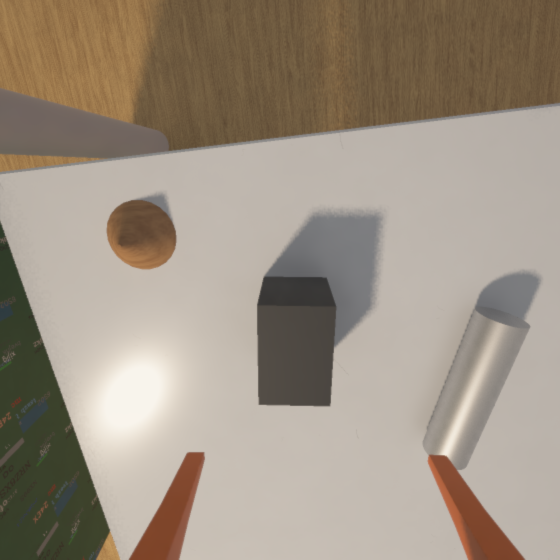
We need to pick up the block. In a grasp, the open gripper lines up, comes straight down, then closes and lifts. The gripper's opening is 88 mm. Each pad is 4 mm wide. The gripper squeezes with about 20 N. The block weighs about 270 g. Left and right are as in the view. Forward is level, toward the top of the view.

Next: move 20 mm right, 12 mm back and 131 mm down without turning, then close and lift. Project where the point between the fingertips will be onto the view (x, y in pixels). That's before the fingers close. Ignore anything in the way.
(329, 334)

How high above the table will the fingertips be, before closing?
48 mm

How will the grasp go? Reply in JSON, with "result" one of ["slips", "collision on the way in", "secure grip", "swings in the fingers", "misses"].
{"result": "collision on the way in"}
